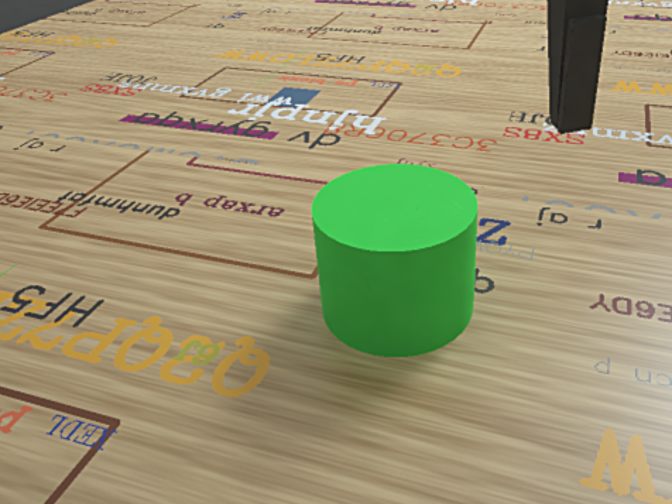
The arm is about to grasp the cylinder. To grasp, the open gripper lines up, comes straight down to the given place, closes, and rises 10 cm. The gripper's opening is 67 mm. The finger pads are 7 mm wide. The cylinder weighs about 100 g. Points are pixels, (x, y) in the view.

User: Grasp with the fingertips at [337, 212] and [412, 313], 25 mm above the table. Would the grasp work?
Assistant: Yes
